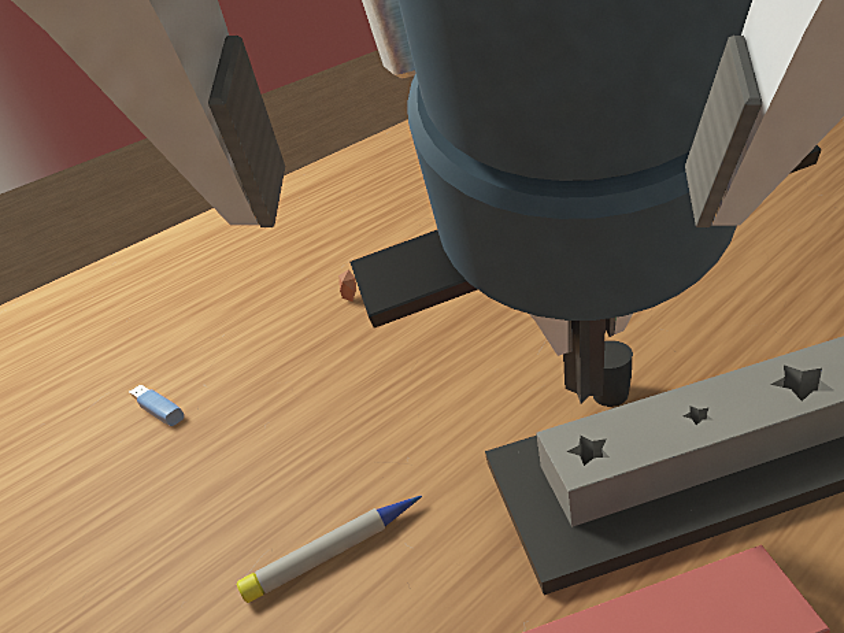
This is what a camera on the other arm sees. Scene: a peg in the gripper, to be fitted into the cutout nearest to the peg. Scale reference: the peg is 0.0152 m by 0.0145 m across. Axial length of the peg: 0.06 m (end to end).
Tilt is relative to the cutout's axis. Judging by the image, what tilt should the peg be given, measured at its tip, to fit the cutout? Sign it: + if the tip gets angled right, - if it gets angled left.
2°
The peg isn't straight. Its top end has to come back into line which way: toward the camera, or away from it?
away
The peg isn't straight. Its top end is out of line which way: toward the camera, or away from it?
toward
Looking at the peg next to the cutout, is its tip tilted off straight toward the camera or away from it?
Its tip is tilted off away from the camera.
